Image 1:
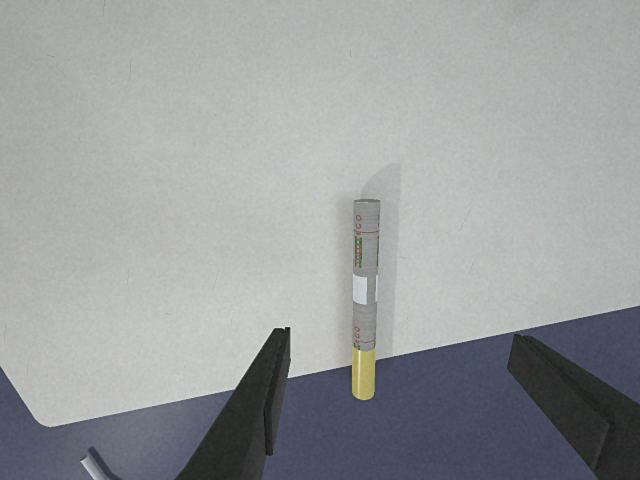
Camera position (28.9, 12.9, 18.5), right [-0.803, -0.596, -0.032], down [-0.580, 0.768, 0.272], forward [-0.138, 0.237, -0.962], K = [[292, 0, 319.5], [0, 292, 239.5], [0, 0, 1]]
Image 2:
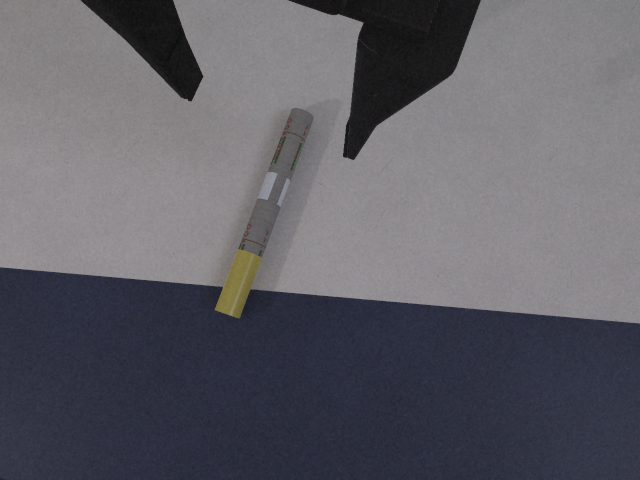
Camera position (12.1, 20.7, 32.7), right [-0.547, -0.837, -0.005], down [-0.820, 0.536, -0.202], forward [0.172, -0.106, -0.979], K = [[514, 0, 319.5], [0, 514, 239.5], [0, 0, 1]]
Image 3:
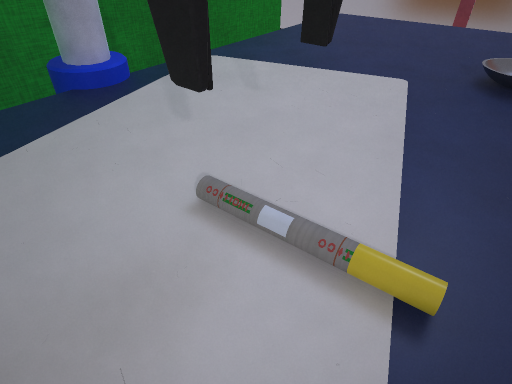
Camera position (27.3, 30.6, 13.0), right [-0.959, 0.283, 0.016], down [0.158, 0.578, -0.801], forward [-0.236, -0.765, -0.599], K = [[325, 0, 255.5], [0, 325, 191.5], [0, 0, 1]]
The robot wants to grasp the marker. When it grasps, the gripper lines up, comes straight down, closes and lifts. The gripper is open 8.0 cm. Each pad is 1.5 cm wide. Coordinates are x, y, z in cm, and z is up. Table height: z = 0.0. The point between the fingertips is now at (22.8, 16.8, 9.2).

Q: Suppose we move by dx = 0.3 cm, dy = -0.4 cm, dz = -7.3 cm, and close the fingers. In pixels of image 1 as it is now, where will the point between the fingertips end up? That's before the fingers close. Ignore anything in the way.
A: (371, 263)

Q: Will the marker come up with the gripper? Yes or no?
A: No
